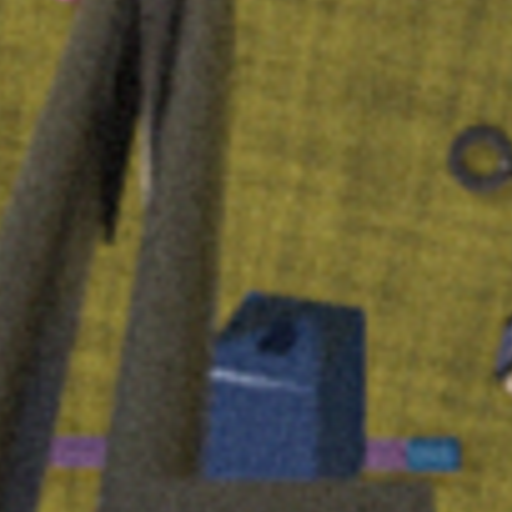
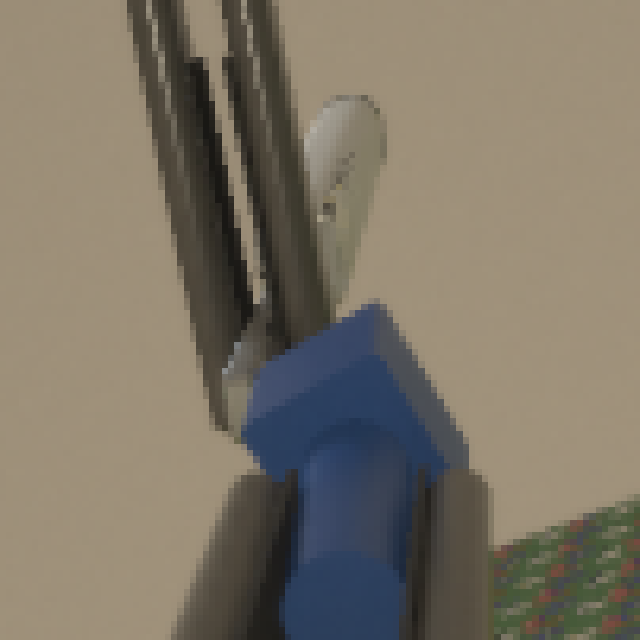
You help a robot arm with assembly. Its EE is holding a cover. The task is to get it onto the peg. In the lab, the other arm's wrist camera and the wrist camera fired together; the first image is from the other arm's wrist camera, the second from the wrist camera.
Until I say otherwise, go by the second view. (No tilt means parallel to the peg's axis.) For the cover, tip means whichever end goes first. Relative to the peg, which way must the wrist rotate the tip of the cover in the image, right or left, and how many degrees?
Right, 2 degrees

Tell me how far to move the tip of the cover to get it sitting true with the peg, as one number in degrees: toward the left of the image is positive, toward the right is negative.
-2°

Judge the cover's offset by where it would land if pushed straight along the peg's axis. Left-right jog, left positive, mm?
10.4 mm

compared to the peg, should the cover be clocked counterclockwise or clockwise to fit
clockwise

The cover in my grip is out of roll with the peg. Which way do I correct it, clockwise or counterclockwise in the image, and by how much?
Clockwise, by 20°.

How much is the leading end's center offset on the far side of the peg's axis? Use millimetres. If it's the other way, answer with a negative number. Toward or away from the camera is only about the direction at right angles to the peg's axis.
-4.7

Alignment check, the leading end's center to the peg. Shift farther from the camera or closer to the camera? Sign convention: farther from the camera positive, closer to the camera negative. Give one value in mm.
4.7

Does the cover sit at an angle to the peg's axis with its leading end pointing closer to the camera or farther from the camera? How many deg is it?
1 degree farther

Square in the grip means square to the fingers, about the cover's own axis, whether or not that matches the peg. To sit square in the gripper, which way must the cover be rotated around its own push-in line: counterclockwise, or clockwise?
It must be rotated clockwise, by 28 degrees.
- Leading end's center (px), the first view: (281, 337)
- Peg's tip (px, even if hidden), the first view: (165, 297)
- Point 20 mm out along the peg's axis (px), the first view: (171, 461)
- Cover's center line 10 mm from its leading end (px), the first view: (284, 419)
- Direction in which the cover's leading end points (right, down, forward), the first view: [-0.03, -0.92, -0.38]
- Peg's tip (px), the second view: (242, 412)
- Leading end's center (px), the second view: (362, 410)
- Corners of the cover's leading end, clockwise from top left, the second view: (252, 370), (379, 296), (472, 449), (346, 520)
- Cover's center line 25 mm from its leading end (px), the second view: (356, 495)
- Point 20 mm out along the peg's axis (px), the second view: (217, 477)
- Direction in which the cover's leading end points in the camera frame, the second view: [-0.05, -0.37, 0.93]
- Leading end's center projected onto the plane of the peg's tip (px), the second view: (365, 395)
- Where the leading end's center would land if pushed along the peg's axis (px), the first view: (281, 294)

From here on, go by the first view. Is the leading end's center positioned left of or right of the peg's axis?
Right
